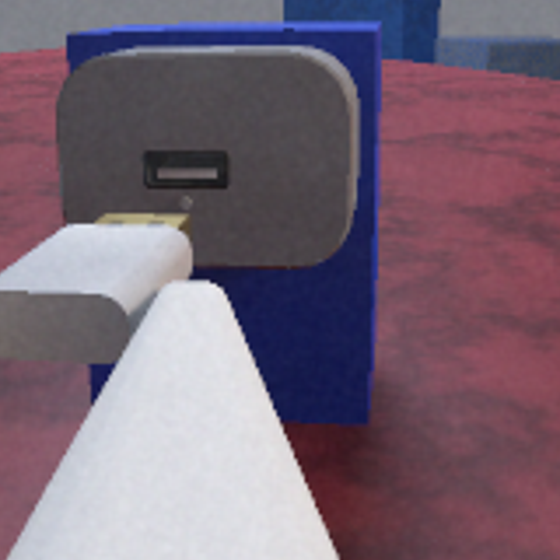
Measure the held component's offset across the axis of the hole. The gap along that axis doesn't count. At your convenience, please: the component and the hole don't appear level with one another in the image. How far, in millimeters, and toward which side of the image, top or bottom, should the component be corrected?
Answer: Toward the top, 4 mm
